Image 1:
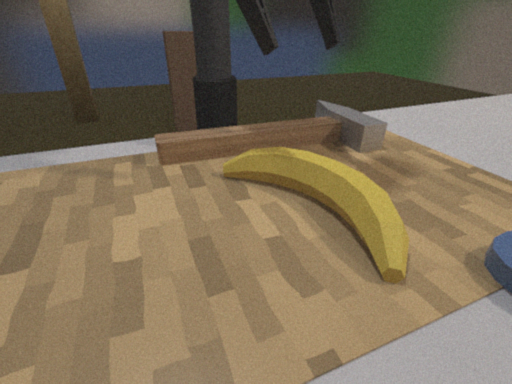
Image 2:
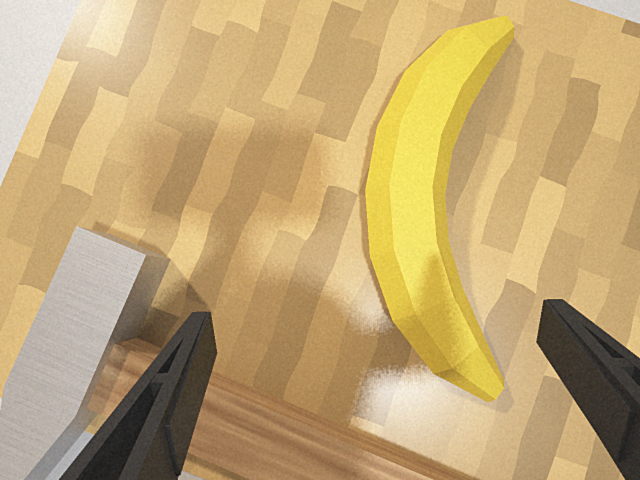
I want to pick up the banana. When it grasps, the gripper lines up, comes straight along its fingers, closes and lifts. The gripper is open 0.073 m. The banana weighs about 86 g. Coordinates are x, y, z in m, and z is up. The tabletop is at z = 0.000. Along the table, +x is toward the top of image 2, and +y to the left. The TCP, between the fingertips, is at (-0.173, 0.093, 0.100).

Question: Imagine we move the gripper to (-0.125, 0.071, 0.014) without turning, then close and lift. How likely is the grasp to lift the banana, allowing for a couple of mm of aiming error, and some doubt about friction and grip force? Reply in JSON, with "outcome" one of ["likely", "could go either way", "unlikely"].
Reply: {"outcome": "could go either way"}

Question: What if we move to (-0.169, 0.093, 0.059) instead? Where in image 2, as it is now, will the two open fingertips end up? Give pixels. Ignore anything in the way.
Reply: (245, 307) and (482, 299)

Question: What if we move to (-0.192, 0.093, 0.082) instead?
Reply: (229, 399) and (512, 390)

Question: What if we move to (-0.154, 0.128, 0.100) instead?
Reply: (65, 251) and (381, 239)

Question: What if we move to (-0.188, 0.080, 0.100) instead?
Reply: (268, 400) and (598, 389)

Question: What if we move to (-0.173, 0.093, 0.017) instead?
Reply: (263, 312) and (449, 306)

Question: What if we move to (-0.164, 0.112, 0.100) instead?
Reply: (130, 295) and (450, 283)

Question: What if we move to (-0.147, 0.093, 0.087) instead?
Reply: (228, 226) and (512, 215)
